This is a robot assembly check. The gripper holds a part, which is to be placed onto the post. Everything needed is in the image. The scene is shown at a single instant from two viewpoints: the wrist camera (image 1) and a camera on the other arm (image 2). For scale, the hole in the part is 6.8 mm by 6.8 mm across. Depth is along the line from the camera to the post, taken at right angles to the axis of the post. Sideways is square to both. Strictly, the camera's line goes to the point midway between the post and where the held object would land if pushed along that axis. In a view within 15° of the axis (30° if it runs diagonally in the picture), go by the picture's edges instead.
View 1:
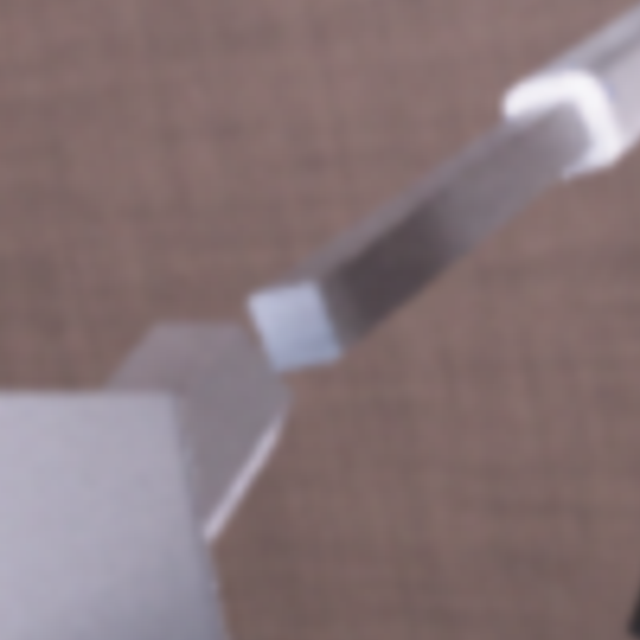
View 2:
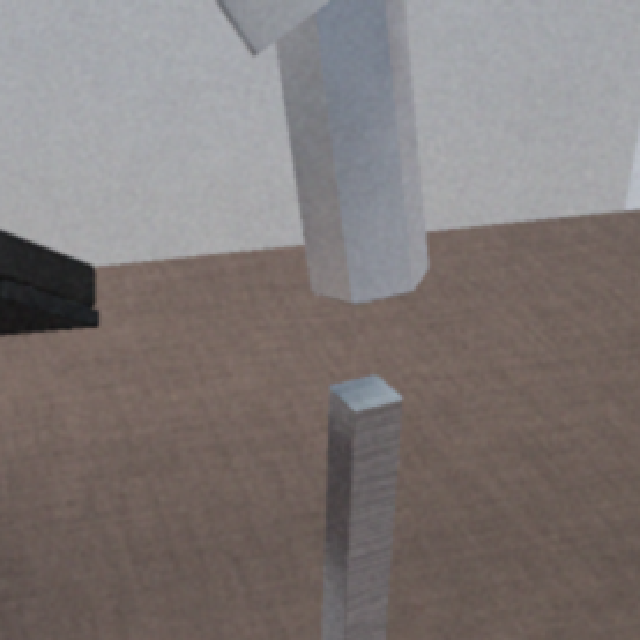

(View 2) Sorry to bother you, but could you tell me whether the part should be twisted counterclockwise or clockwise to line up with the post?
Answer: Counterclockwise
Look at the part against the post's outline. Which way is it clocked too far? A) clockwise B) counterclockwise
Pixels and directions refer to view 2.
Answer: A
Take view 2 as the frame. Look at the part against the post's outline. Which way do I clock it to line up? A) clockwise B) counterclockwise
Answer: B
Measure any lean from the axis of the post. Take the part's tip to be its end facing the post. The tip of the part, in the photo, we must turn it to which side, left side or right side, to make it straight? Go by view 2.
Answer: left
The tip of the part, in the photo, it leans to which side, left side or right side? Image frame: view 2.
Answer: right
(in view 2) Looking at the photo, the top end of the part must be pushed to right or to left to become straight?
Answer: right
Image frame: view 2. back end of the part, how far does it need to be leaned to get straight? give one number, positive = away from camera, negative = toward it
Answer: -4.1°
